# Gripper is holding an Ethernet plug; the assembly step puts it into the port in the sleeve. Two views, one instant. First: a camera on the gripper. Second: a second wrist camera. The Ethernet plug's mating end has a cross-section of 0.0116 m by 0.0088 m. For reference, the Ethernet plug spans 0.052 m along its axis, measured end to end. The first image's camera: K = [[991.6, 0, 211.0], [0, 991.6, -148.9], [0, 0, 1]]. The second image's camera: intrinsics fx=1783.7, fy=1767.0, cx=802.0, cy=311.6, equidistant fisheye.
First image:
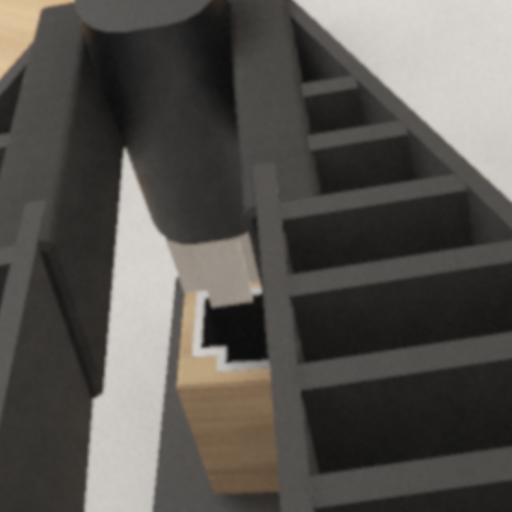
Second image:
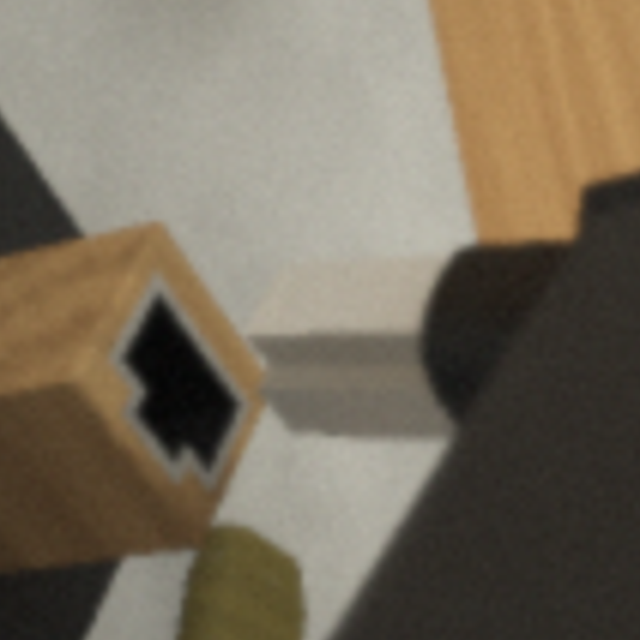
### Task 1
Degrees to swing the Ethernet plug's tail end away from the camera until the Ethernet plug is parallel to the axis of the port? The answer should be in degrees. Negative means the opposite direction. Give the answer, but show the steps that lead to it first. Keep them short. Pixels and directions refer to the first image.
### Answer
If it were straight, the Ethernet plug would be seen about 38° from end-on
It's seen about 29° from end-on
Its tail end leans 38 - 29 = 9° closer to the camera, so its leading end points farther from the camera
=> 9
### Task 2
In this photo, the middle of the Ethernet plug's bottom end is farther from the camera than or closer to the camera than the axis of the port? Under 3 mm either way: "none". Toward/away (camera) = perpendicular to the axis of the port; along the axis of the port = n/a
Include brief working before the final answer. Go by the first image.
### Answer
The first image: leading end at (229, 262), port at (248, 319)
The second image: leading end at (301, 351), port at (182, 382)
Let g be the gap along the axis, d the offset away from the first image's camera, and s the offset to the right in the first image
s ≈ -0.4 mm
In the first image it looks 6.9 mm out along the axis: 0.58 g + 0.81 d = 6.9
In the second image it looks -0.7 mm across the axis (down is positive): -0.82 d + 0.57 s = -0.7
Solving: g = 11.1 mm, d = 0.6 mm
=> none
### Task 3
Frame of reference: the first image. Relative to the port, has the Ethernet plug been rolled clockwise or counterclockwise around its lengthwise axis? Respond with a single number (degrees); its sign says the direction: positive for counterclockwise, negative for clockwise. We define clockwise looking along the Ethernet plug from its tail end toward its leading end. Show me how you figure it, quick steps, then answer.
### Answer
Across its leading end, its midline runs from (183, 269) to (274, 255)
Matched to the port, that would run from (183, 264) to (274, 259)
So it's rolled about 6° counterclockwise
=> 6
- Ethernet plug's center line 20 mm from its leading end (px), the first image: (202, 172)
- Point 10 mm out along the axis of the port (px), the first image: (234, 270)
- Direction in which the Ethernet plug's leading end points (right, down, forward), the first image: [0.16, 0.77, 0.62]
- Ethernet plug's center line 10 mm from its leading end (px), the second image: (415, 349)
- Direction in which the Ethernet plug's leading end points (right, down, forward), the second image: [-0.92, 0.02, 0.39]
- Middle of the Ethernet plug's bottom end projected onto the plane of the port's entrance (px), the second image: (181, 373)
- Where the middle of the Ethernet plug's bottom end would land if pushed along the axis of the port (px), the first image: (244, 316)
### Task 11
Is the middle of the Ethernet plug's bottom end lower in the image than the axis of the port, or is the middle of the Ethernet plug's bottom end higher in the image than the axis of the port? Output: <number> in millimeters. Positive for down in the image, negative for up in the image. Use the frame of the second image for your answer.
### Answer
-0.7
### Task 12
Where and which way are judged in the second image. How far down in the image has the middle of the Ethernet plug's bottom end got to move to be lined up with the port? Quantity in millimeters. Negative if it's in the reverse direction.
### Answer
0.7
